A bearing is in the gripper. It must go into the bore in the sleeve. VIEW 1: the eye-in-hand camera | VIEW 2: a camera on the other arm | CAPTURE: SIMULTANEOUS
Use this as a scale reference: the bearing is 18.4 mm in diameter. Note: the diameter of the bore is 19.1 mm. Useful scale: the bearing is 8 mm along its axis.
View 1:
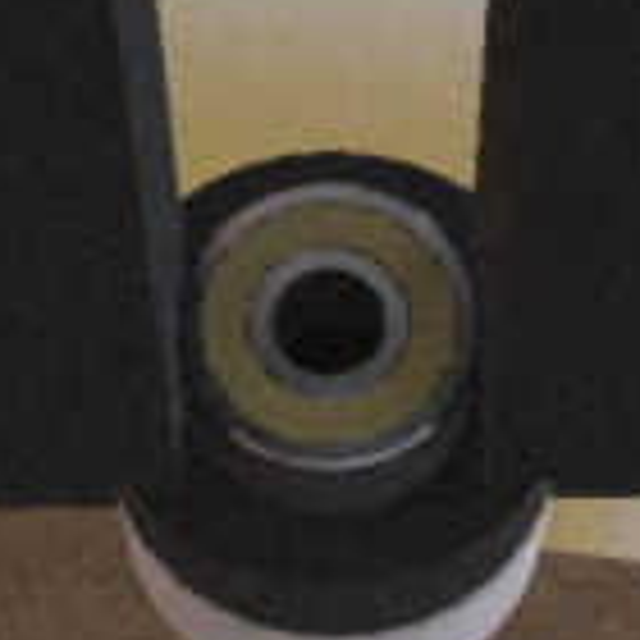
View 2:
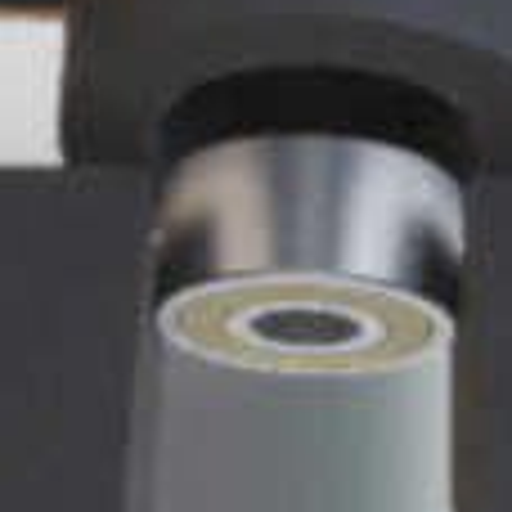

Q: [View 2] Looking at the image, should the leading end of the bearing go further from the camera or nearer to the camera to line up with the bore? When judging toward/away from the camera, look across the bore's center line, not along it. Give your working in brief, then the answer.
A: View 2: leading end at (311, 197), bore at (313, 151)
View 1: leading end at (332, 375), bore at (332, 361)
Let g be the gap along the axis, d the offset away from view 2's camera, and s the offset to the right in view 2
s ≈ 0.0 mm
In view 2 it looks 2.8 mm out along the axis: 0.88 g + 0.48 d = 2.8
In view 1 it looks -0.9 mm out along the axis: 0.46 g - 0.89 d = -0.9
Solving: g = 2.1 mm, d = 2.1 mm
Answer: Nearer

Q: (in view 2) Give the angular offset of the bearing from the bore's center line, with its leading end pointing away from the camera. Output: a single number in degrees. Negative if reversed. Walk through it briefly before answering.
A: Leading end at (311, 197)
10 mm back along its center line: (304, 352)
If it were straight, that would be at (307, 347)
The difference has a component of 5.6 px further from the camera
At about 6.61 px/mm, that's 5.6 / 6.61 = 0.8 mm
Its back end leans asin(0.8 / 10) = 5° that way, so its leading end points nearer to the camera
Answer: -5
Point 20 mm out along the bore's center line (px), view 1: (329, 194)
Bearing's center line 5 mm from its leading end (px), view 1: (330, 344)
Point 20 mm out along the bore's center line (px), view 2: (305, 461)
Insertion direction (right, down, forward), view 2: [0.02, -0.90, 0.43]
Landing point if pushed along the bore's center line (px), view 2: (312, 167)
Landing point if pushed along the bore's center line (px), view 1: (332, 390)

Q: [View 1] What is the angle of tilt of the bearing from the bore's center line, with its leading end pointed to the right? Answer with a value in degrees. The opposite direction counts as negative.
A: 1
